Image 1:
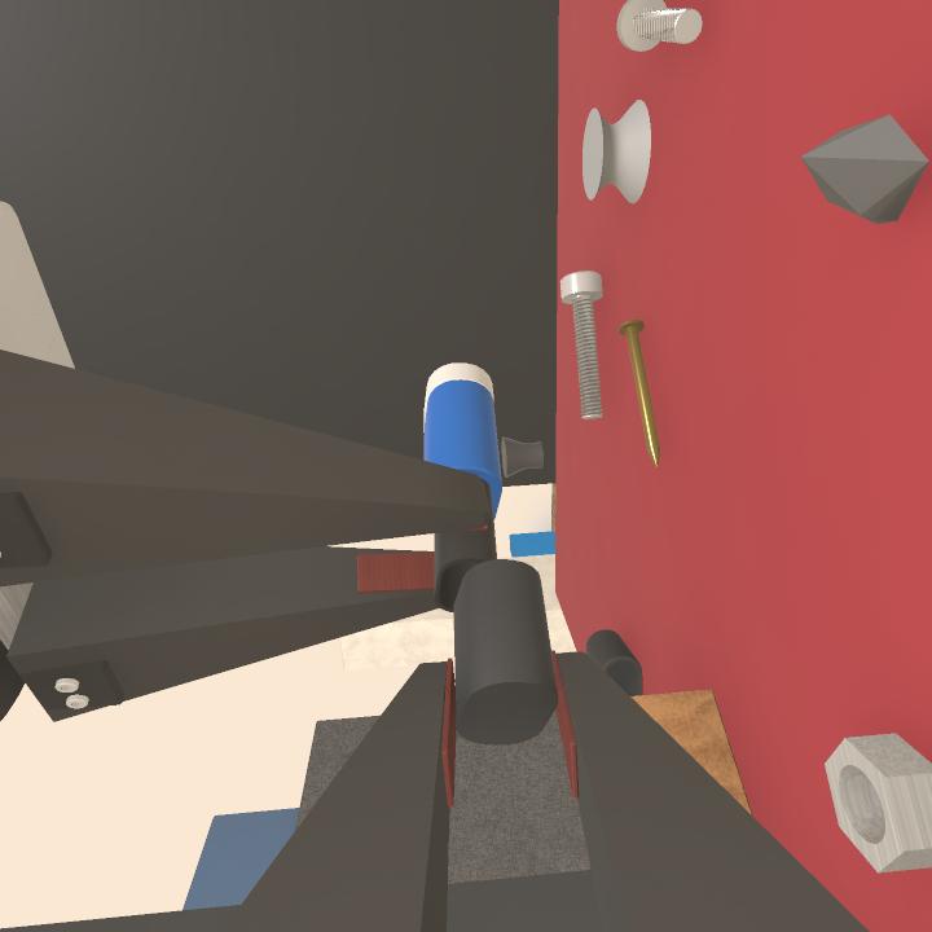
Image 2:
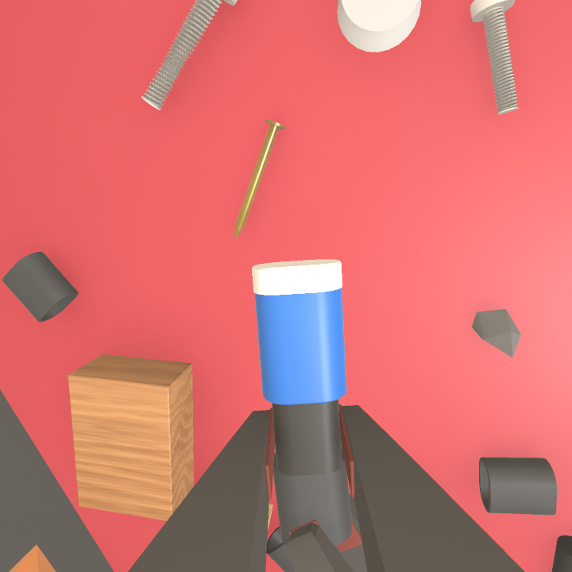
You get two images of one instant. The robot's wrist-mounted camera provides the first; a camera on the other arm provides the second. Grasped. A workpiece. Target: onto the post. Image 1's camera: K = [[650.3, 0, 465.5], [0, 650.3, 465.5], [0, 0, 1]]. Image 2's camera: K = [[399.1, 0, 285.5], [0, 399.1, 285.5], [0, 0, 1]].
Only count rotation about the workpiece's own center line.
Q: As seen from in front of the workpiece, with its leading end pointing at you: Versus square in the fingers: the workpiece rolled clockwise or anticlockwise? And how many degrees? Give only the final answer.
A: Anticlockwise, 16.3 degrees
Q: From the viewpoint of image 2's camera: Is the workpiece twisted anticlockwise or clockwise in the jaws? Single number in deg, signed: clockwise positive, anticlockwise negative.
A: -16.3
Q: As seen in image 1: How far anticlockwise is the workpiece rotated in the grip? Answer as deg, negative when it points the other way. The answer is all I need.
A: -16.3
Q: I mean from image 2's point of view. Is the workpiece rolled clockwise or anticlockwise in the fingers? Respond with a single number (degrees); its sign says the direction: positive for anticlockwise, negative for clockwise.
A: 16.3
